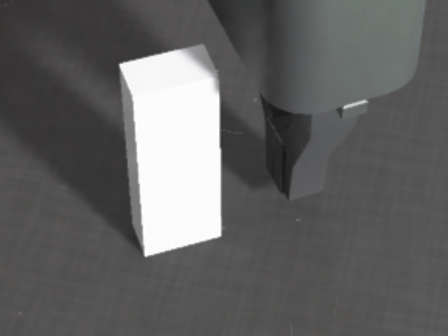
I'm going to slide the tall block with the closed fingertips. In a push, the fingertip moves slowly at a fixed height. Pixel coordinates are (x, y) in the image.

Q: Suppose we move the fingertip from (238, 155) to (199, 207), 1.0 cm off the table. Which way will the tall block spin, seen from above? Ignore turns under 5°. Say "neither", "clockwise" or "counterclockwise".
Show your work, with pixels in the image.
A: In the image, it goes mostly down.
The center of mass is at (172, 155). Projected to the push's height, it's at (175, 212).
The push's line passes right of the center of mass.
Pushing down, right of the center of mass, turns it clockwise.
Answer: clockwise
